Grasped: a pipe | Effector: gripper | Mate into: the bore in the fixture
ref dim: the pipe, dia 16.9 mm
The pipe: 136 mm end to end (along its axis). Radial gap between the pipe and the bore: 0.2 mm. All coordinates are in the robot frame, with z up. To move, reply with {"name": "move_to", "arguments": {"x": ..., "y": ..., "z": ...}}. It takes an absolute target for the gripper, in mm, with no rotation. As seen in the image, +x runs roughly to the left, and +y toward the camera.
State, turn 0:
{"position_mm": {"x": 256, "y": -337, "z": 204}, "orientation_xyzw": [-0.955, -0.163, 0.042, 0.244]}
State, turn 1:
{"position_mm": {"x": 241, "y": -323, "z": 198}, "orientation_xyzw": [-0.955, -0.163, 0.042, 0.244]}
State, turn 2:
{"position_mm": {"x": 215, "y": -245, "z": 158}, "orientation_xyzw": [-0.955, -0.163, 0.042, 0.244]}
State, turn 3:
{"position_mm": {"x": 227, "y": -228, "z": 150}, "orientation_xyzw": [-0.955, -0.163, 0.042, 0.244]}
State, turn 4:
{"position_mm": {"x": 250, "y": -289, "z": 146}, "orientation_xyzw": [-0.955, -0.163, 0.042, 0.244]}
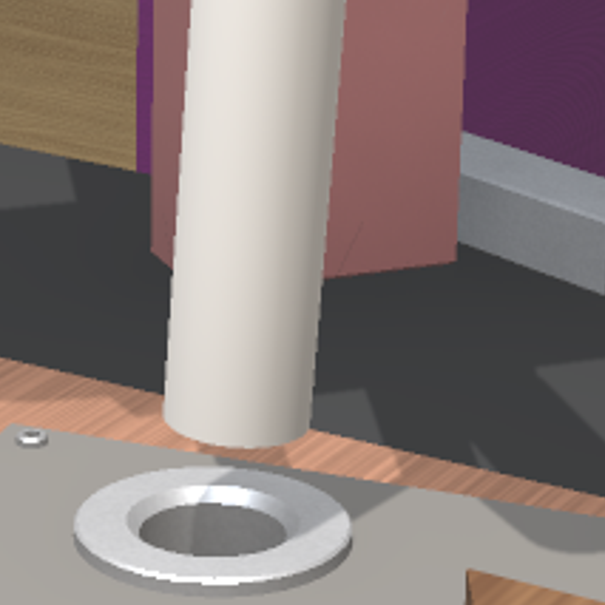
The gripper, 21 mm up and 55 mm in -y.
{"name": "move_to", "arguments": {"x": 250, "y": -344, "z": 167}}
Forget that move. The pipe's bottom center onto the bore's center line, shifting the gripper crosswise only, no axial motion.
{"name": "move_to", "arguments": {"x": 252, "y": -291, "z": 146}}
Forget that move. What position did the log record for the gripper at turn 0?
{"x": 256, "y": -337, "z": 204}
